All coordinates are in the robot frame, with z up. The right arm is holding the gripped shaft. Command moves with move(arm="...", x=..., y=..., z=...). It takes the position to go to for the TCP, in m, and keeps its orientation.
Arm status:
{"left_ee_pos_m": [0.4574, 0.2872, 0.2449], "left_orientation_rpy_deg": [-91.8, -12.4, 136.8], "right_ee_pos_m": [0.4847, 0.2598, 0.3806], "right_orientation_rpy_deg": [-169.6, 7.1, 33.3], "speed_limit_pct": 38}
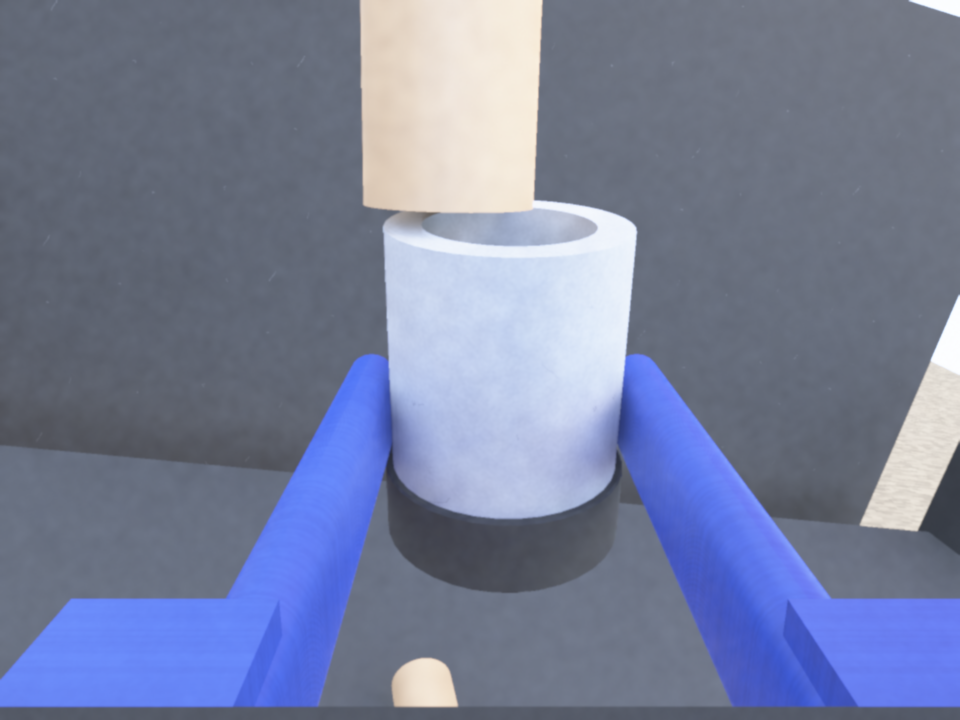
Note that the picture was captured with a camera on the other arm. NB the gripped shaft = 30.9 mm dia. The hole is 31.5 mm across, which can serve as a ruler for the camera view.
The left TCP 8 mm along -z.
move(arm="left", x=0.4574, y=0.2872, z=0.2369)
